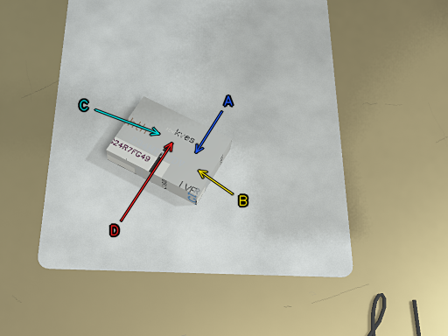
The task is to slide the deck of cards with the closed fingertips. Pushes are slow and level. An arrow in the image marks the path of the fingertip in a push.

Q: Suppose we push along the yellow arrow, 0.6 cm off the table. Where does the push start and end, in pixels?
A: From (232, 194) to (199, 170)

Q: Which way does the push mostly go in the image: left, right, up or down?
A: left

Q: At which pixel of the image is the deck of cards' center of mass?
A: (169, 149)

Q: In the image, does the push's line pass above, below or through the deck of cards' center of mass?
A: Through it

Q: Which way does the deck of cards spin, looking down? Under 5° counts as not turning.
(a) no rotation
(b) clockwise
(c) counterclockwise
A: a
